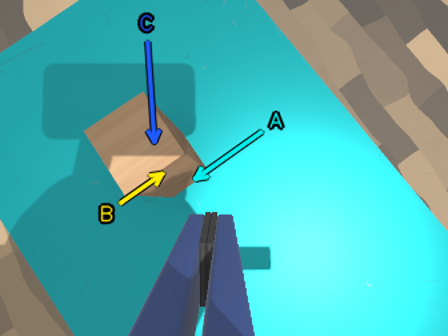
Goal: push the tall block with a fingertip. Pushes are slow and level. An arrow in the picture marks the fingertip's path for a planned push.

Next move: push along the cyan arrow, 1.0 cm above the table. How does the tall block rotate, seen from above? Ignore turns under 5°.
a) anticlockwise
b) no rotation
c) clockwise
c
